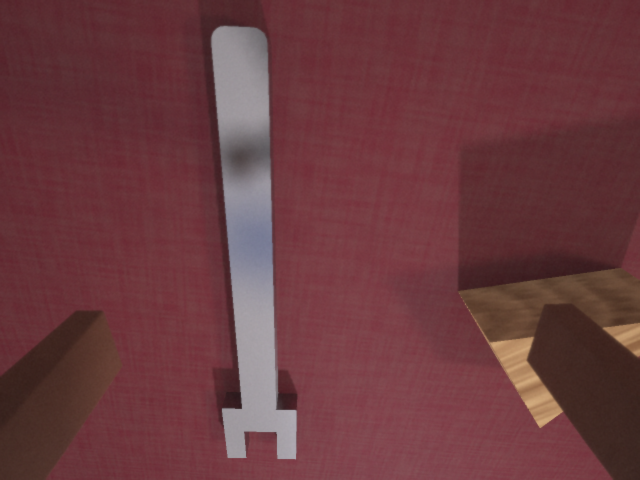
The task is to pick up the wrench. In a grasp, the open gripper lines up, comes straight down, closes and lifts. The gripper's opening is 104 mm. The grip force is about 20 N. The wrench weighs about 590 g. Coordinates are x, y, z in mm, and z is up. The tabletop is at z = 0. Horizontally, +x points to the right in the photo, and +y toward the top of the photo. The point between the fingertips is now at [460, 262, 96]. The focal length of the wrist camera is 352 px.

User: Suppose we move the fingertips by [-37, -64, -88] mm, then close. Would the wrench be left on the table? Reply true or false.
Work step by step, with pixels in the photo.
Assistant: Open fingertips: [159, 319] and [348, 316]
Their height above the table: 8 mm
Way in: clear.
The fingers overlap it by 4 mm from their tips.
Width at the pads: 21 mm
Once gripped, the pads press on it head-on.
Weight: about 590 g
Center of mass: [256, 317], 1 mm horizontally from the middle of where it's gripped
The pads can hold that.
Answer: false

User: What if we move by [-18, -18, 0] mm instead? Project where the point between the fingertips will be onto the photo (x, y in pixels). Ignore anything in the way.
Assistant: [256, 389]

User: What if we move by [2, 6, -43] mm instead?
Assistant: [329, 239]

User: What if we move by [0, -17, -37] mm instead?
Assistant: [322, 303]
